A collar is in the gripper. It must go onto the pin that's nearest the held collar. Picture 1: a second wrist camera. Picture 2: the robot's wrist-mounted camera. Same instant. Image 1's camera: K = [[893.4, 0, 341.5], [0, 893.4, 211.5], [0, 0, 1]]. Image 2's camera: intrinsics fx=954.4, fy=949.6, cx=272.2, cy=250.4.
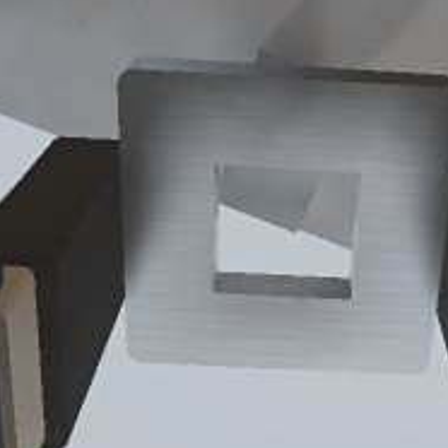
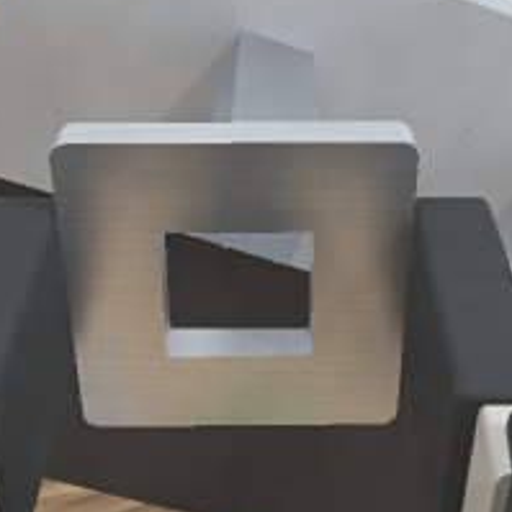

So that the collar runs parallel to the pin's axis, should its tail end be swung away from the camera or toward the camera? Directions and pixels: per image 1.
toward
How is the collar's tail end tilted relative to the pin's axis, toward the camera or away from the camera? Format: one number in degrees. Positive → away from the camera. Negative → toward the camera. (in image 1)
2
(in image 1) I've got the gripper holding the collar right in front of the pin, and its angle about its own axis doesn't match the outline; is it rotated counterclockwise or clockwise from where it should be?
It's rotated 20° counterclockwise from where it should be.
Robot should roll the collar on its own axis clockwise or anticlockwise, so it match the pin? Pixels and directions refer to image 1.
clockwise
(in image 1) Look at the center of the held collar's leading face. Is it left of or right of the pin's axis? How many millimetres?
right, 3.0 mm
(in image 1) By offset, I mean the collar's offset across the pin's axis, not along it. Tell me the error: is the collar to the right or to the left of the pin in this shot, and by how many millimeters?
To the right, 3.0 millimeters
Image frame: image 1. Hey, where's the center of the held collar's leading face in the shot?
[286, 215]
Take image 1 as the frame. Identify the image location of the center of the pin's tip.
[271, 177]
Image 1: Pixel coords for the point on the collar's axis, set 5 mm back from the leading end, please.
[285, 228]
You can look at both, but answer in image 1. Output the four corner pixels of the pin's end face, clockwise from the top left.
[244, 117], [332, 153], [296, 233], [210, 200]
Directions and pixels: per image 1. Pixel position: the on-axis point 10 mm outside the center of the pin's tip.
[269, 198]
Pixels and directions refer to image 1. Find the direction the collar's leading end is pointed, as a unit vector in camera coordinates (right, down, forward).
[-0.02, -0.42, 0.91]
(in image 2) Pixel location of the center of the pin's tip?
[260, 212]
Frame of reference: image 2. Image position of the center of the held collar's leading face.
[238, 271]
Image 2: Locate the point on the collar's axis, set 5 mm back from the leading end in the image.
[237, 289]
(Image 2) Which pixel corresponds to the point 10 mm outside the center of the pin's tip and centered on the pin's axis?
[259, 246]
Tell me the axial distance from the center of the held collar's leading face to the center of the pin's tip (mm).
16.9 mm
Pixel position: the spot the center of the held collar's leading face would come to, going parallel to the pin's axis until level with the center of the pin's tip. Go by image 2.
[242, 212]
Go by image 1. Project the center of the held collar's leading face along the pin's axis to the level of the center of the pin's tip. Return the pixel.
[288, 178]
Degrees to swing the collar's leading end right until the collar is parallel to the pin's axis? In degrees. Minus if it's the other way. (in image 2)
1
